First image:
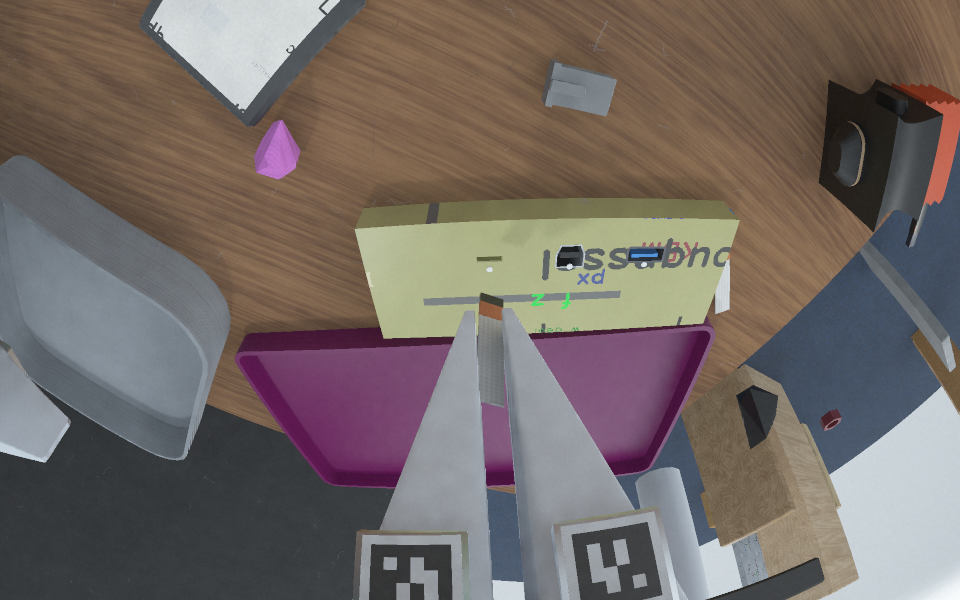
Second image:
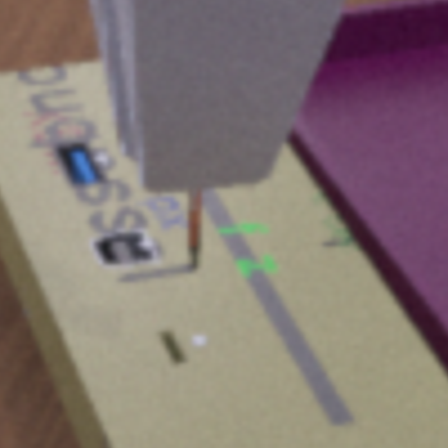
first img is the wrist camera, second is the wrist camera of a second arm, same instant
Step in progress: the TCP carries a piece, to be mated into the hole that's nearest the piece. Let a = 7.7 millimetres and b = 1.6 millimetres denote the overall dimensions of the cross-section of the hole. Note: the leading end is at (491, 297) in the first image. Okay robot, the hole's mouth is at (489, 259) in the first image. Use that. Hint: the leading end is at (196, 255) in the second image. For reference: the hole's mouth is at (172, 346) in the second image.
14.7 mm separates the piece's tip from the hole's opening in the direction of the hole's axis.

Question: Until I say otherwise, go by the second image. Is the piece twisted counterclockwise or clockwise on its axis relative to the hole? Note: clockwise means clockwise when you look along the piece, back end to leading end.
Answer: clockwise
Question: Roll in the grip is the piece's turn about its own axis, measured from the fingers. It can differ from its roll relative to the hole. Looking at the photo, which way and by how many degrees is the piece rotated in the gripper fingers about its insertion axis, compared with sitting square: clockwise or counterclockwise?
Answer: clockwise, 23°
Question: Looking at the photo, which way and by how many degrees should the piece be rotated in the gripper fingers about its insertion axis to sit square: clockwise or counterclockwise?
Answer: counterclockwise, 23°
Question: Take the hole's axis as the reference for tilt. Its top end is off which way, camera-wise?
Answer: Toward the camera.
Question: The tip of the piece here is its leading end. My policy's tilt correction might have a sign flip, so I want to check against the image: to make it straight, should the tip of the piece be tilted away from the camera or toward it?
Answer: The tip should be tilted toward the camera.
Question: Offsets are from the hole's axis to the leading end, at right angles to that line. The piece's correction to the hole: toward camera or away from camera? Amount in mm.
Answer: Toward camera, 1 mm.
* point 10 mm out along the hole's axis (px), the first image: (490, 278)
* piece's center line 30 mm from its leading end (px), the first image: (490, 371)
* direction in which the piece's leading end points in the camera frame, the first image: [0.03, -0.61, 0.79]
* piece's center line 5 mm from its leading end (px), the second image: (195, 225)
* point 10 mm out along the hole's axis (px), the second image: (173, 288)
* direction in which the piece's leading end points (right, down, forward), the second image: [0.04, 0.74, 0.67]
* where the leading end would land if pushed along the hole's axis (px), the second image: (194, 342)
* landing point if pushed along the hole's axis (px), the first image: (490, 267)
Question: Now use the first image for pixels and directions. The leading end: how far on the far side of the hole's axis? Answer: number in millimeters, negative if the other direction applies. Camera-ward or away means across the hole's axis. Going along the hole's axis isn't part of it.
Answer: 3
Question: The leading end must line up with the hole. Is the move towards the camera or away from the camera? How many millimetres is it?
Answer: towards, 3 mm
